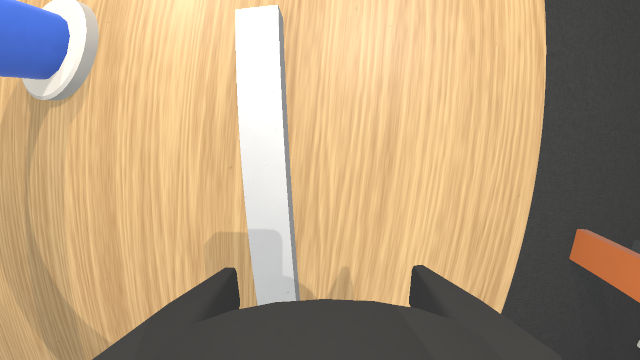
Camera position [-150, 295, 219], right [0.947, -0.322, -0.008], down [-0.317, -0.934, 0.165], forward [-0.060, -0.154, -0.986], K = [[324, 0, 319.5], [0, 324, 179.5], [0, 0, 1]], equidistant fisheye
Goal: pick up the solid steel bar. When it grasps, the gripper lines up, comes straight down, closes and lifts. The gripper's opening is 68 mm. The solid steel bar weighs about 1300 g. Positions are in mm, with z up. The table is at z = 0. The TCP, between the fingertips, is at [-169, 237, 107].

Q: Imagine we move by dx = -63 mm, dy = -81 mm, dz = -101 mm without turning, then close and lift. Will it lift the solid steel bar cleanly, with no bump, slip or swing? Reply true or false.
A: false

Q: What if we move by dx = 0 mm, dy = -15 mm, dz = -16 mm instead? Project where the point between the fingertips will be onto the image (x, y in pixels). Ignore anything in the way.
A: [334, 298]

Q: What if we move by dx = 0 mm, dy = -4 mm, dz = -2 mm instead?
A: [327, 293]

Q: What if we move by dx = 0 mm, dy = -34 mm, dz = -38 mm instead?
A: [344, 305]

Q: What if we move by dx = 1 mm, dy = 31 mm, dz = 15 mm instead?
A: [296, 226]
